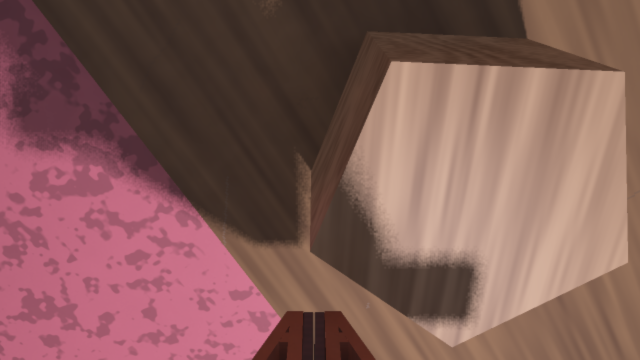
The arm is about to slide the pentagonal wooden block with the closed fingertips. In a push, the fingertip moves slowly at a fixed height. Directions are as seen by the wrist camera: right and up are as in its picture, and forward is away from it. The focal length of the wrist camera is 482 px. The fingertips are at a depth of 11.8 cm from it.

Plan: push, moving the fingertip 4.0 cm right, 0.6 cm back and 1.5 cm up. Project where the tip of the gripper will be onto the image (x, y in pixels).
(485, 279)

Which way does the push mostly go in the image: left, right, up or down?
right

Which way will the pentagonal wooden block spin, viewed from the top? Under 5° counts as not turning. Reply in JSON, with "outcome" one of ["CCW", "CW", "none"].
{"outcome": "CCW"}

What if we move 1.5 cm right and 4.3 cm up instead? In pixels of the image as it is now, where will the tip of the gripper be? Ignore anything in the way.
(373, 160)
